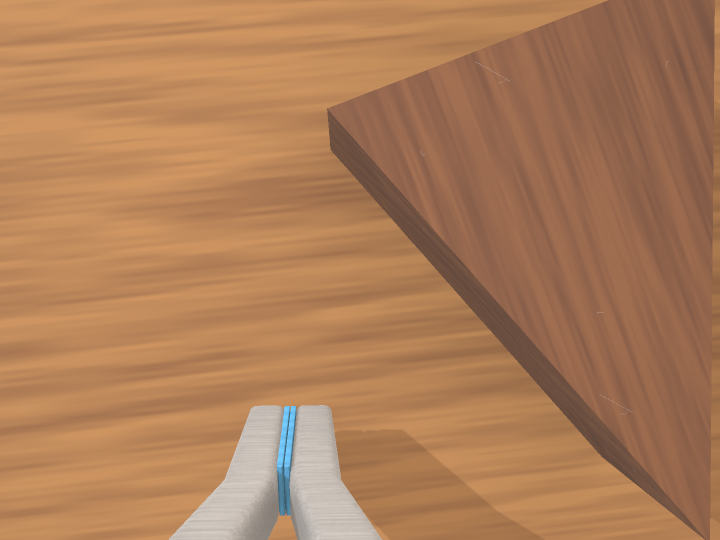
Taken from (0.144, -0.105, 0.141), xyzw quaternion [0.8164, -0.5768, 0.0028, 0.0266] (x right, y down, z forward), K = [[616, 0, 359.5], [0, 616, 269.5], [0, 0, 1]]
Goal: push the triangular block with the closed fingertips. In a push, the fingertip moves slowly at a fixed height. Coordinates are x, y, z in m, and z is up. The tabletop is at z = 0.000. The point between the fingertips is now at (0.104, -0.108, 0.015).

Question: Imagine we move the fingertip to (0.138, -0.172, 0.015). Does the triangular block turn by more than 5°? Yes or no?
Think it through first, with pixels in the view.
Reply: The push goes from (291, 429) to (630, 379).
In the view, it goes mostly right.
The center of mass is at (543, 215). Projected to the push's height, it's at (532, 216).
The push's line passes below the center of mass.
Pushing right, below the center of mass, turns it counterclockwise.
Answer: Yes

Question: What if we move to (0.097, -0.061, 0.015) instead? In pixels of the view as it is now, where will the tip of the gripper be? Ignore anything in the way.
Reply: (62, 390)
